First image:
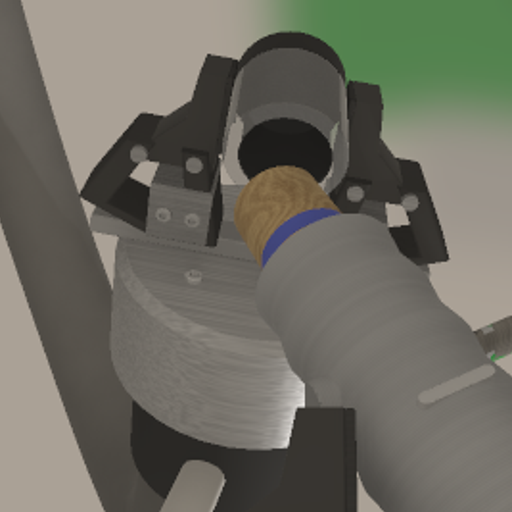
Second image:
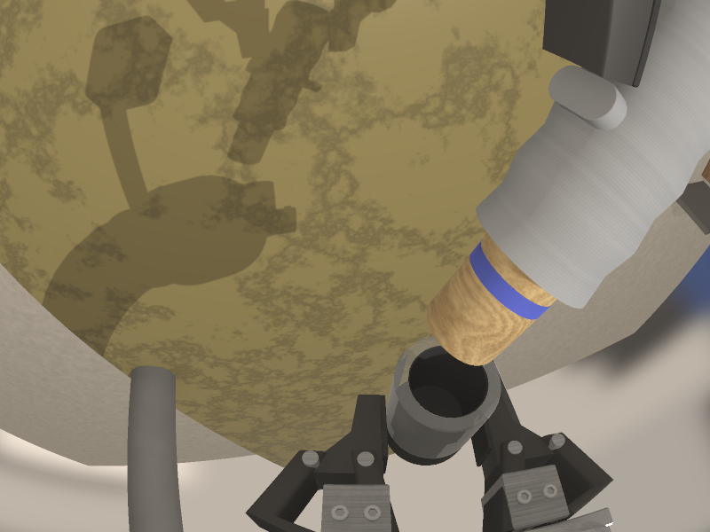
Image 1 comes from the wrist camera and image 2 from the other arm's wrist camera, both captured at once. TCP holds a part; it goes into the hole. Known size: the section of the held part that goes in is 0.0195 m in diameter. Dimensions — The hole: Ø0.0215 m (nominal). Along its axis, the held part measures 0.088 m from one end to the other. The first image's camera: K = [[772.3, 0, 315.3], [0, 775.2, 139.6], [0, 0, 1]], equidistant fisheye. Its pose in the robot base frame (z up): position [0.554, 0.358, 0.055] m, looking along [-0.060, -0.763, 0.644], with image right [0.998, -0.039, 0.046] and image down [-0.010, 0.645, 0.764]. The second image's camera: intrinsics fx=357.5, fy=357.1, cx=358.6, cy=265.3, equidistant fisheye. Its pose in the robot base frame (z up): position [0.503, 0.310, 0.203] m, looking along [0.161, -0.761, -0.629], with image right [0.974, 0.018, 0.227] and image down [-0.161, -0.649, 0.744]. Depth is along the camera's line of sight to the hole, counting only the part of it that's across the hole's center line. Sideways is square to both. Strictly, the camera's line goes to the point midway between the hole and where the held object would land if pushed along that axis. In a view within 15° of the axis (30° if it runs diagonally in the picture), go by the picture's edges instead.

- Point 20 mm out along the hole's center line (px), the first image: (281, 213)
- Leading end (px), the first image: (274, 203)
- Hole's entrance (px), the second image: (449, 379)
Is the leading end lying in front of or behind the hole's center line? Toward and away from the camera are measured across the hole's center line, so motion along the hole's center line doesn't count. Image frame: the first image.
In front
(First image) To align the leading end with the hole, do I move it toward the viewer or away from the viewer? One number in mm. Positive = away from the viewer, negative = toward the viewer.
2.2
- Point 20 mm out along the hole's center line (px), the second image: (469, 338)
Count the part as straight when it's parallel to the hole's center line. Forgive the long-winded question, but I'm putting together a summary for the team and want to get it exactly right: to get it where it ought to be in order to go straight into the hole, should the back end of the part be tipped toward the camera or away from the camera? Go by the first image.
Away
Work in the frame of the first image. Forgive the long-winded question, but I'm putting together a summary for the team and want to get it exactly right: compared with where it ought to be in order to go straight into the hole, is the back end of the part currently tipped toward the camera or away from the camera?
Toward
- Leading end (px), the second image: (460, 332)
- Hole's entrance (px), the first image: (285, 157)
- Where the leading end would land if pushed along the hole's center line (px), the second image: (442, 373)
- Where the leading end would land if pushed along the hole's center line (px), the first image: (279, 149)
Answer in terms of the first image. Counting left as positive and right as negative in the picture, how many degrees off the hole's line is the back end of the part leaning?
-26°
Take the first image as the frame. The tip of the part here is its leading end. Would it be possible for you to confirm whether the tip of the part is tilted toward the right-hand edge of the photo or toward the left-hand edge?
It is tilted toward the left-hand edge.
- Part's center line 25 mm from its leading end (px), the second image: (534, 252)
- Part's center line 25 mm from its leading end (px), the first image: (326, 277)
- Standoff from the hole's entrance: 19.5 mm
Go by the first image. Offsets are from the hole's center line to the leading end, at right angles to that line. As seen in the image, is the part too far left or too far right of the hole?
Too far left
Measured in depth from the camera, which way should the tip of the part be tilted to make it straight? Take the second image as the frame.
Away from the camera
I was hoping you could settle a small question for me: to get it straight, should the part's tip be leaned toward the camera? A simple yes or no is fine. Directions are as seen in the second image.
No
